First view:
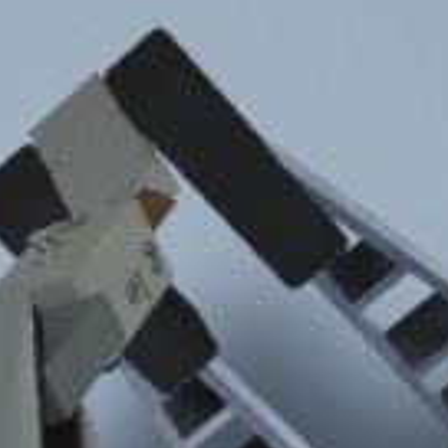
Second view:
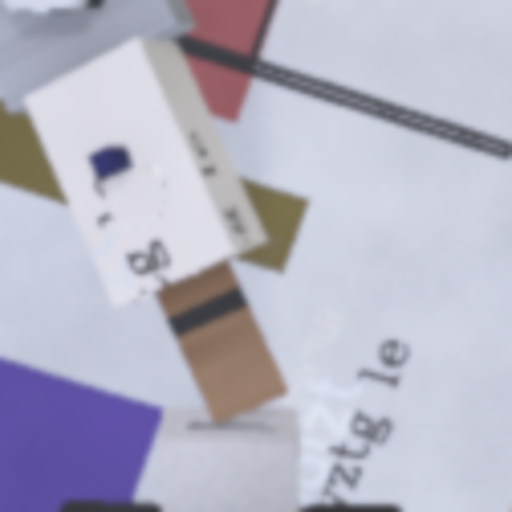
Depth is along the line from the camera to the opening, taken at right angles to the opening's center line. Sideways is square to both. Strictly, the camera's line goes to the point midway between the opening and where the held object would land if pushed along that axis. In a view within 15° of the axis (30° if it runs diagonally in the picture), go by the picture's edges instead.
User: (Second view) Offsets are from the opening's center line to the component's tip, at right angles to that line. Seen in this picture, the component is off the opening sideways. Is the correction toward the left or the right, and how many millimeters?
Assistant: Toward the left, 1.9 mm

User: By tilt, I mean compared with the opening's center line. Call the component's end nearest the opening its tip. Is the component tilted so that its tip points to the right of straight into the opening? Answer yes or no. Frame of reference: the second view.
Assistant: yes

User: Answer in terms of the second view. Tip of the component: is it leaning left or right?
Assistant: Right.

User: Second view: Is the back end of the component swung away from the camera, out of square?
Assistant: Yes

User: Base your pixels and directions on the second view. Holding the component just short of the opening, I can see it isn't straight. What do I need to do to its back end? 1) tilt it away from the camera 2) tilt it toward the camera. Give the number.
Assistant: 2
